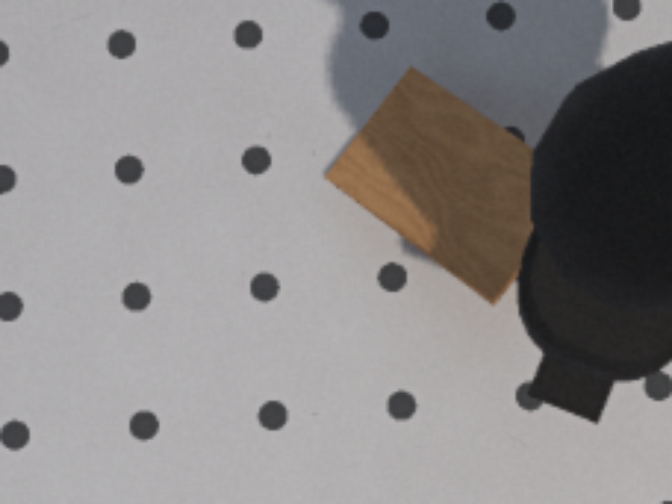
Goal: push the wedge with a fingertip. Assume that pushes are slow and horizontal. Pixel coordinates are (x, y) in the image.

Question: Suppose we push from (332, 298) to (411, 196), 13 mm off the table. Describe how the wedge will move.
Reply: It slides, and turns clockwise by about 20° (seen from above).

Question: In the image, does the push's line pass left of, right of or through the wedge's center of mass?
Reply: Left of it
